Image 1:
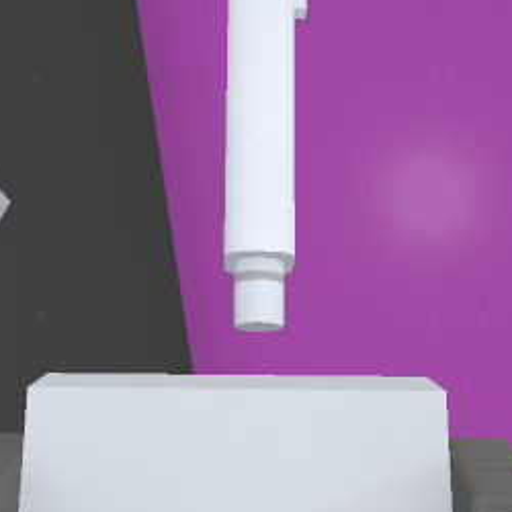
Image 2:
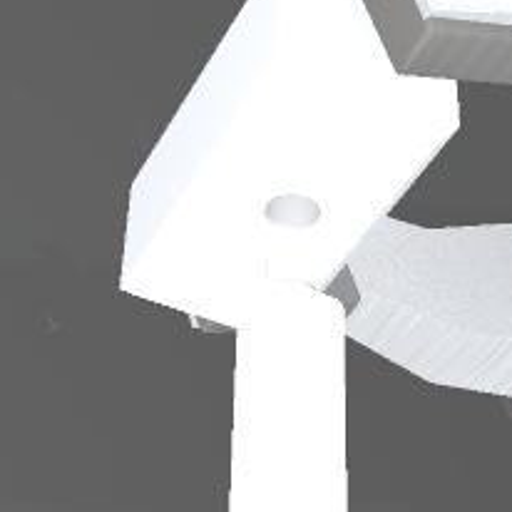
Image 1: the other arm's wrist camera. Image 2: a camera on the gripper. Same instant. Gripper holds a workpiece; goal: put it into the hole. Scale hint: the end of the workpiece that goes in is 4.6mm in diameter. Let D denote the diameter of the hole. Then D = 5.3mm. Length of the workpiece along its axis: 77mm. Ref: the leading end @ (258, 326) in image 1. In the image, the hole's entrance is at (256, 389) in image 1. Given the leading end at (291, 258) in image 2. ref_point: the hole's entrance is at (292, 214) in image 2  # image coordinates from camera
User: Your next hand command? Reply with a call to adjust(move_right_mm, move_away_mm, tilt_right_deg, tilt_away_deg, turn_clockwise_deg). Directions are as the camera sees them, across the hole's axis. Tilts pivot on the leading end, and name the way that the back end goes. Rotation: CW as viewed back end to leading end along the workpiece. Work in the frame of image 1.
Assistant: adjust(-0.2, -0.1, 0, 0, 0)
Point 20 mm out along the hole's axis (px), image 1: (257, 181)
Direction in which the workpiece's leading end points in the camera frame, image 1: [-0.01, 0.93, -0.38]
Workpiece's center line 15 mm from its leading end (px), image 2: (289, 391)
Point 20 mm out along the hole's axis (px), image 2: (288, 385)
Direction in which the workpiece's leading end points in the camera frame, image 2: [0.02, -0.76, 0.64]
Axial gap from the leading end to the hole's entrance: 5.8 mm
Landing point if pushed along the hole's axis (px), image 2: (292, 212)
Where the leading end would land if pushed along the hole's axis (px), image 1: (258, 389)
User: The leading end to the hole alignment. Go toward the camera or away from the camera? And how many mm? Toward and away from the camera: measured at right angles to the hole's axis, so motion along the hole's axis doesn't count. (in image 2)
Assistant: 0.2 mm away
